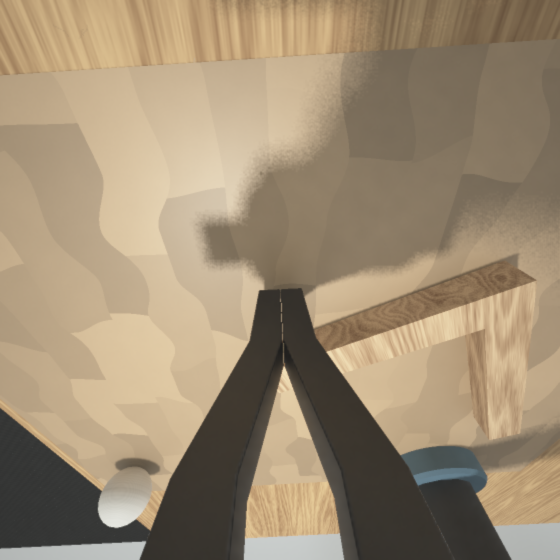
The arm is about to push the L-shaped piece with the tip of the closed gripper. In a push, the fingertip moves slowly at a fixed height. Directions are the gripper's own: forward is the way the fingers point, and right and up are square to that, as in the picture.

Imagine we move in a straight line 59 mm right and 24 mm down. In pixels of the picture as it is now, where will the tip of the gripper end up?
(396, 334)

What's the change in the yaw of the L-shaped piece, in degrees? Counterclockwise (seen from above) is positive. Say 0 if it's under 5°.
0

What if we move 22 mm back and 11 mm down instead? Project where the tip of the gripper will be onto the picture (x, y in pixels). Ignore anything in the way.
(283, 357)

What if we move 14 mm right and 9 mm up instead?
(311, 285)

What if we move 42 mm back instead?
(285, 386)

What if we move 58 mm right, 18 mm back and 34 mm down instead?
(405, 375)
